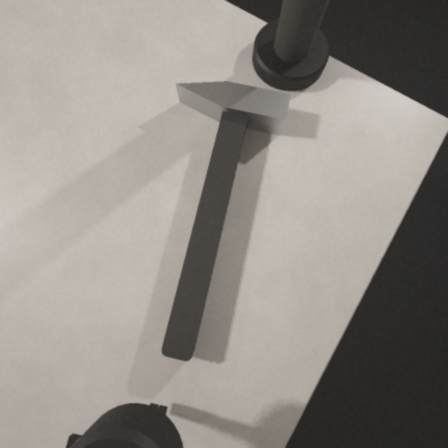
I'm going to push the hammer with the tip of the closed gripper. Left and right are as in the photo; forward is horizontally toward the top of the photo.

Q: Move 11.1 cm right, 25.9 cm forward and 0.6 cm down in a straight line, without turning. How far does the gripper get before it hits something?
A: About 4.3 cm
